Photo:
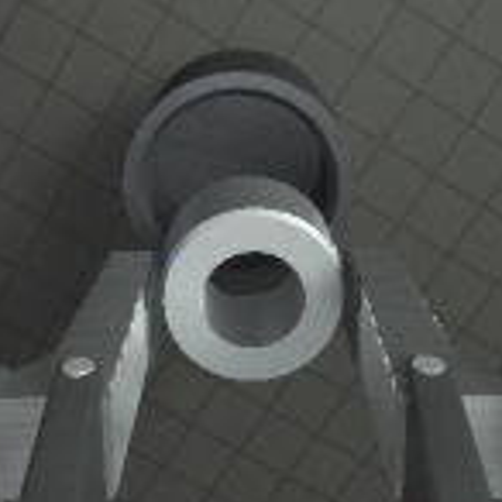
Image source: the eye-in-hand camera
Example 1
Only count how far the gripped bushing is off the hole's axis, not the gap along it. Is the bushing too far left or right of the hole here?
right
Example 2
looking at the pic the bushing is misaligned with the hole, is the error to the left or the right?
to the right
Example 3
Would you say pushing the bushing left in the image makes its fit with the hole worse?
No
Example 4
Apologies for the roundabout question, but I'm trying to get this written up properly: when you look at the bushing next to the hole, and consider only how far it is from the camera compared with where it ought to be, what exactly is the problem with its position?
It's too far from the camera
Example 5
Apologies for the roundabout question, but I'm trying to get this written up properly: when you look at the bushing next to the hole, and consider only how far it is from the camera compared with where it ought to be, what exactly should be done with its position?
Move it closer to the camera
